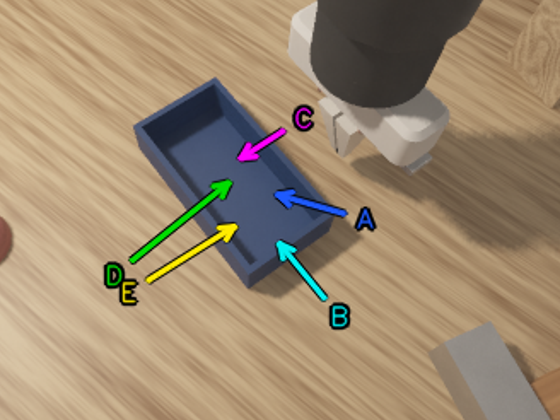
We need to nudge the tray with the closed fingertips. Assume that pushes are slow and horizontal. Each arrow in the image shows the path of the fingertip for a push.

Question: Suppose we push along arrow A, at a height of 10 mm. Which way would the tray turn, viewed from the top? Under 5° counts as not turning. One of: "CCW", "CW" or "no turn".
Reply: CW
